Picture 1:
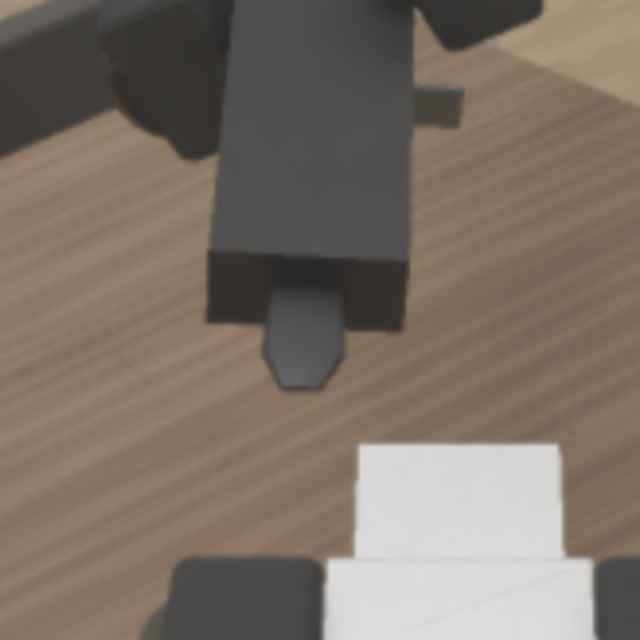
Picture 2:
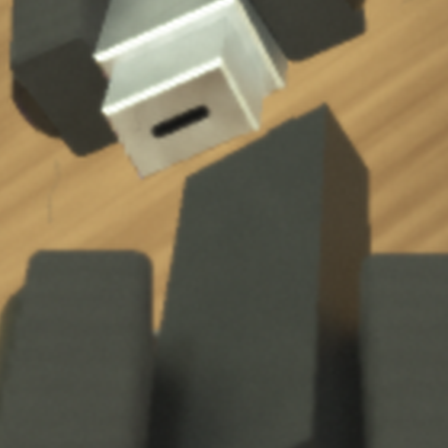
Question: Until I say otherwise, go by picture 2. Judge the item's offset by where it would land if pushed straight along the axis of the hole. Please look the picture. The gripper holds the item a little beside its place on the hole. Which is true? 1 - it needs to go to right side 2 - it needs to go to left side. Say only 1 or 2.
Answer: 2

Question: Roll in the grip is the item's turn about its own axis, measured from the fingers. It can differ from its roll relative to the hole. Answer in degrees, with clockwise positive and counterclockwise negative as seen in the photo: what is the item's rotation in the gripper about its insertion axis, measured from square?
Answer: -32°

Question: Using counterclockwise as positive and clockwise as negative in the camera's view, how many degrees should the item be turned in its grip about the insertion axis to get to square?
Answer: -32°

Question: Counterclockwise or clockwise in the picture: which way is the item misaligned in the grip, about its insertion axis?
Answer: counterclockwise

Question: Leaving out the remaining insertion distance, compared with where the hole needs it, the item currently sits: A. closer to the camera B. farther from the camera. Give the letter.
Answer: A

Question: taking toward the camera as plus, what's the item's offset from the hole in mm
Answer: +5.2 mm
